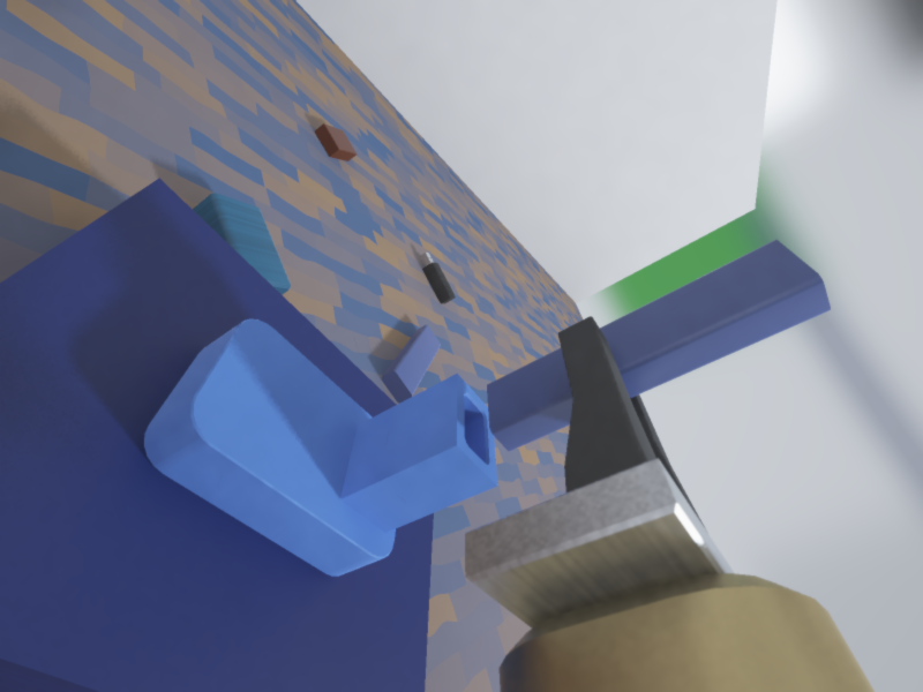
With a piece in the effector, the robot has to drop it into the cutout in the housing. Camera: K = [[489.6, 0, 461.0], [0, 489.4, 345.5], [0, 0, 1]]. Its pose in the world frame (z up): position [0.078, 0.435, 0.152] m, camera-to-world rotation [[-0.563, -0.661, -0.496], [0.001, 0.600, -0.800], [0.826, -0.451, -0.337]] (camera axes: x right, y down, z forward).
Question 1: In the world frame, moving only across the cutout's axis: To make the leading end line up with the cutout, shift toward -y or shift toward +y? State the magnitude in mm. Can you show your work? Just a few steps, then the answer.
Move toward the bottom of the picture ≈ 0.0 mm, along [-0.75, 0.66, 0.00]
Move further from the camera ≈ 0.1 mm, along [-0.66, -0.75, 0.00]
y: 0.0 × 0.66 + 0.1 × -0.75 = -0.1 mm
So: -y, 0.1 mm

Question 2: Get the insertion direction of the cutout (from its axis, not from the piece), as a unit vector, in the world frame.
[0.00, 0.00, -1.00]

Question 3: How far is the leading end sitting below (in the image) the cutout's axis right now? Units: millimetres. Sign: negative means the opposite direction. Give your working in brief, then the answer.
Leading end at (498, 416), cutout at (476, 426)
Gap along the axis ≈ 7.8 mm
Pushed straight in, it lands at (476, 427)
Its miss has a component of 0.0 px toward the bottom of the picture
Scale that way ≈ 3.34 px/mm
Offset = 0.0 / 3.34 = 0.0 mm
So: 0.0

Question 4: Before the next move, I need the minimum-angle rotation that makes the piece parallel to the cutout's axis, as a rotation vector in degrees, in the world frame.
[0, 0, 0]

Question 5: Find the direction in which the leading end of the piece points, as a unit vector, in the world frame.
[0.00, 0.00, -1.00]
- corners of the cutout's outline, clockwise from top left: (465, 391), (485, 413), (488, 465), (465, 442)
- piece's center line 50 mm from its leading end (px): (660, 340)
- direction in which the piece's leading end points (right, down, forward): [-0.83, 0.45, 0.34]
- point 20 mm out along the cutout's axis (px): (534, 399)
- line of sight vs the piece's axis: 70°
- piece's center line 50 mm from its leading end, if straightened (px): (660, 340)
